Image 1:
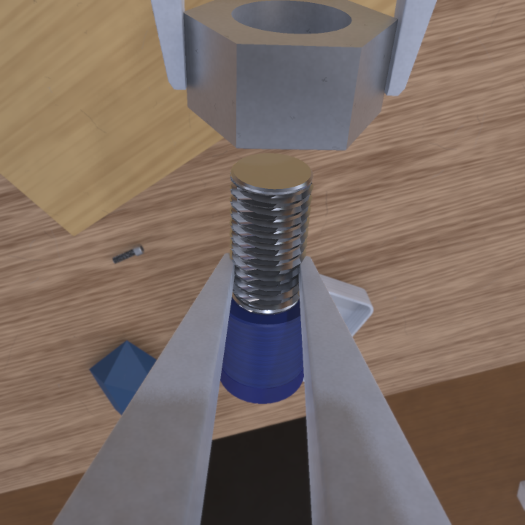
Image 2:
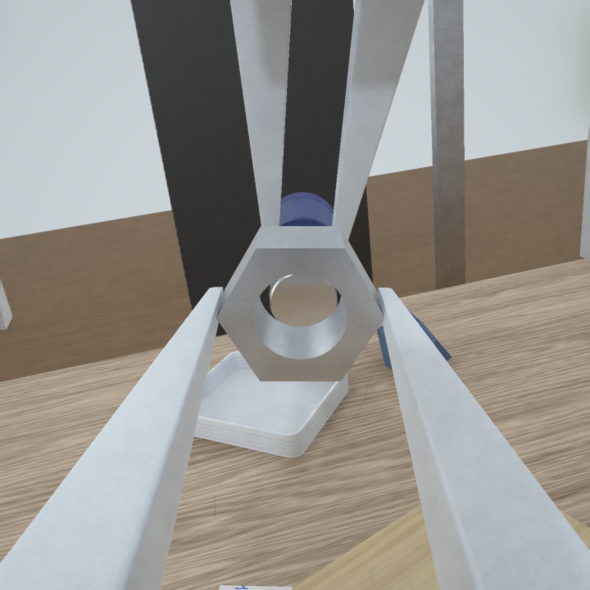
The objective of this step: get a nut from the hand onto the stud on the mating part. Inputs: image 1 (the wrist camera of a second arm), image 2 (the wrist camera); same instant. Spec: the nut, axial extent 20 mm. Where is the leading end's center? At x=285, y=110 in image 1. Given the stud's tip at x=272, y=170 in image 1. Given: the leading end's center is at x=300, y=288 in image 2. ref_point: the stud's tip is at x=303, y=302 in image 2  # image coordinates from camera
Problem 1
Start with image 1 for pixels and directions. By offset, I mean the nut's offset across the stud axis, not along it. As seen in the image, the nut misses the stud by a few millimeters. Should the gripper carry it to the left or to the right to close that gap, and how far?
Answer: To the left, 2.3 mm
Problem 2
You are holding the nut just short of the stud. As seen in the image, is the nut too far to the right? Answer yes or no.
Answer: Yes
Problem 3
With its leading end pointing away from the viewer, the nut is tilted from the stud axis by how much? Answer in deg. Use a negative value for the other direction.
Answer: 3
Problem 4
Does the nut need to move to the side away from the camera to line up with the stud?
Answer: Yes
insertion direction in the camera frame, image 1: [-0.04, 0.80, 0.60]
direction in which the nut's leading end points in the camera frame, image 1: [-0.04, 0.77, 0.63]
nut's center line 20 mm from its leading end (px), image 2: x=300, y=317
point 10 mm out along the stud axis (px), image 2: x=303, y=315
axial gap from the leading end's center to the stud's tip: 23.0 mm
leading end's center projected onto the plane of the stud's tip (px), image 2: x=300, y=259
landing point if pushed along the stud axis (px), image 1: x=279, y=198
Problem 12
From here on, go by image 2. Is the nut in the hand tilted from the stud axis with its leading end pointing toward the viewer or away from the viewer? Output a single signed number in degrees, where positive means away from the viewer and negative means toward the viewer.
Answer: 3
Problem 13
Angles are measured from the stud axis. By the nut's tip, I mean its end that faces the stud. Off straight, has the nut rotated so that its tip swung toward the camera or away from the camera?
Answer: Away from the camera
